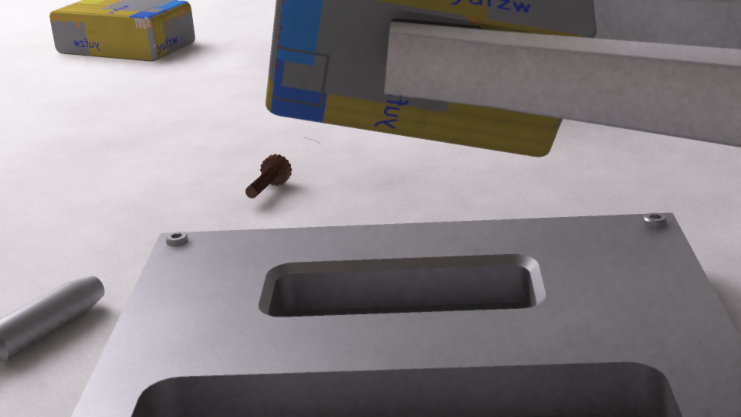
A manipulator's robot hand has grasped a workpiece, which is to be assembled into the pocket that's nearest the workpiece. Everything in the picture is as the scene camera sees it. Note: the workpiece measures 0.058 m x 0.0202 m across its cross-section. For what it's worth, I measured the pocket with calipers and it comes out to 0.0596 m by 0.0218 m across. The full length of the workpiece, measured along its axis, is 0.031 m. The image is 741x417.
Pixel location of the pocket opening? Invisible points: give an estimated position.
(401,284)
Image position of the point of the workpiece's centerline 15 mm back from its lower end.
(424,48)
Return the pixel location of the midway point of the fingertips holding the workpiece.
(391,29)
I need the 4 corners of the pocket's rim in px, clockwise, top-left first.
(276,266), (528,257), (538,303), (265,313)
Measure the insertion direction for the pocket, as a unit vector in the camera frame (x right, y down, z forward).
[0.06, 0.91, 0.42]
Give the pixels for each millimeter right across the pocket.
4.4
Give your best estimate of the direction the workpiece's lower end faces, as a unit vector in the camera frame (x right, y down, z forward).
[-0.15, 0.65, 0.74]
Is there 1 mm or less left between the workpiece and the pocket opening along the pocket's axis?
No
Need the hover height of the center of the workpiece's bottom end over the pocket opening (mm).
44.5
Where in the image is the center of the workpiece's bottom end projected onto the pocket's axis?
(391,97)
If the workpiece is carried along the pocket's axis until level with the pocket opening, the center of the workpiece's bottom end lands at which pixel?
(419,294)
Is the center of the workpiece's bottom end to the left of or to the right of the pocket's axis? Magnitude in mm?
3.8 mm right
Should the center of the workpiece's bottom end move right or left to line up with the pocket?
Left
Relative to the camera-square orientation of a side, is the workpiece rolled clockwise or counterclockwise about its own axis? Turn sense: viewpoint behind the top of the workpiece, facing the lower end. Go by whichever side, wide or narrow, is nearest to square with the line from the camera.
Counterclockwise
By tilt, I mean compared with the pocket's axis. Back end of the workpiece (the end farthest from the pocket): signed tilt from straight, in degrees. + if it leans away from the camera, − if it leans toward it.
-24°
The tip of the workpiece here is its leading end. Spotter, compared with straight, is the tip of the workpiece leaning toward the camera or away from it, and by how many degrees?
Away from the camera, 24°
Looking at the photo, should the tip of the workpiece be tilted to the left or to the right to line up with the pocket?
To the right.
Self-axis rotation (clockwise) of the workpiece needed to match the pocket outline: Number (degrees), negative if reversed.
-1
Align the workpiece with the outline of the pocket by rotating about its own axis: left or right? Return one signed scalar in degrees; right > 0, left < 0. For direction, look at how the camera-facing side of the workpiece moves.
1
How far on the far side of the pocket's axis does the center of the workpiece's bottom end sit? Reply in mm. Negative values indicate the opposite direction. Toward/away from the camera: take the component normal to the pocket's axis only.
-5.3
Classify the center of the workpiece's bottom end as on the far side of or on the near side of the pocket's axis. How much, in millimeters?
5.3 mm to the near side
